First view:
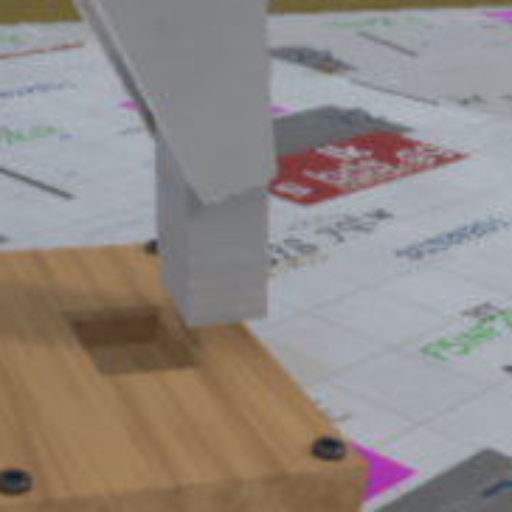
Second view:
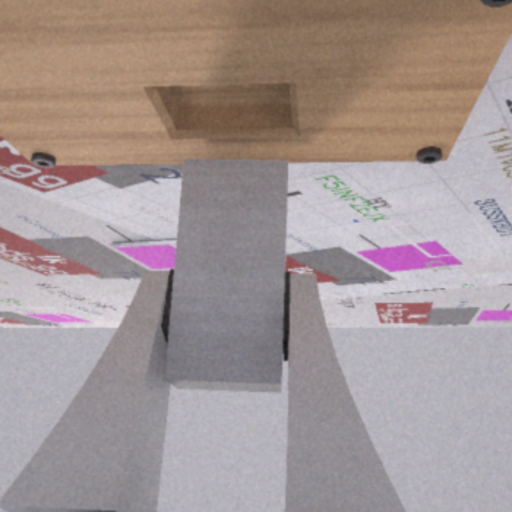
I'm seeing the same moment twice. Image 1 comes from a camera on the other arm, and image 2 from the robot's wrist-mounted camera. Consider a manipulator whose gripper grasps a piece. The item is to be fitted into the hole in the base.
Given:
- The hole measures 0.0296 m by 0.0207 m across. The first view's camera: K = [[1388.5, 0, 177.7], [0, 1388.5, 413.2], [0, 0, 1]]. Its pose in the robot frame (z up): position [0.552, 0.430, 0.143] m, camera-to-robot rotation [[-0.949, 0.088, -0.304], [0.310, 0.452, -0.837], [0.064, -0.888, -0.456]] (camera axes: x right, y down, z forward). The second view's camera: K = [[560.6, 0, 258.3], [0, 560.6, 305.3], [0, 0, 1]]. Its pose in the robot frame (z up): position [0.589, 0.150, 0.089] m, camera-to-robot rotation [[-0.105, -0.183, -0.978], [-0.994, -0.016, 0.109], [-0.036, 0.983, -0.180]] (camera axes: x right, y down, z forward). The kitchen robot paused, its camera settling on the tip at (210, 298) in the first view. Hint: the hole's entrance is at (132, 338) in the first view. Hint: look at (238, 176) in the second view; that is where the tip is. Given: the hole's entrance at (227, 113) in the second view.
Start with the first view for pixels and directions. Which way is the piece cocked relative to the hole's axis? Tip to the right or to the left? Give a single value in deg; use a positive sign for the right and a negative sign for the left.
4.6
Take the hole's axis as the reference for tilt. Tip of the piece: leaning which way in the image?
Right
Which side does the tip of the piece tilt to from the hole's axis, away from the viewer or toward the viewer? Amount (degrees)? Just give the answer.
away, 1.5°
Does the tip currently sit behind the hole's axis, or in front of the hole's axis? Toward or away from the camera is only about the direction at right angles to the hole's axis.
behind
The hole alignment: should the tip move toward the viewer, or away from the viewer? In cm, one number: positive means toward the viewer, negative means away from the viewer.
0.6
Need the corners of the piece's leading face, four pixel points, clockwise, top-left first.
(158, 280), (231, 271), (267, 317), (188, 327)
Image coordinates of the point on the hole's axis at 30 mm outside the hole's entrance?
(139, 203)
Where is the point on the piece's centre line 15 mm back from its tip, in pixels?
(210, 232)
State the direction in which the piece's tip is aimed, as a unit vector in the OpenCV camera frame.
[0.02, 0.88, 0.48]
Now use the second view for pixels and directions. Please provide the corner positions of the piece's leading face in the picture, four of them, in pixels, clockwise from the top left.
(183, 158), (288, 160), (287, 192), (194, 190)
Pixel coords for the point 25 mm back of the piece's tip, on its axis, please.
(233, 267)
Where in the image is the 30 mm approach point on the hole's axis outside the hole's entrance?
(221, 237)
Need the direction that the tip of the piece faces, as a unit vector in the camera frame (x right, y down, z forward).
[0.04, -0.96, 0.26]
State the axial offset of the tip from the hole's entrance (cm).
0.8 cm
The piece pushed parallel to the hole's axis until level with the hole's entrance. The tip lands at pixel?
(239, 148)
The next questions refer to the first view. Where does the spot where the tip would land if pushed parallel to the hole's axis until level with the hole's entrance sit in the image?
(208, 332)
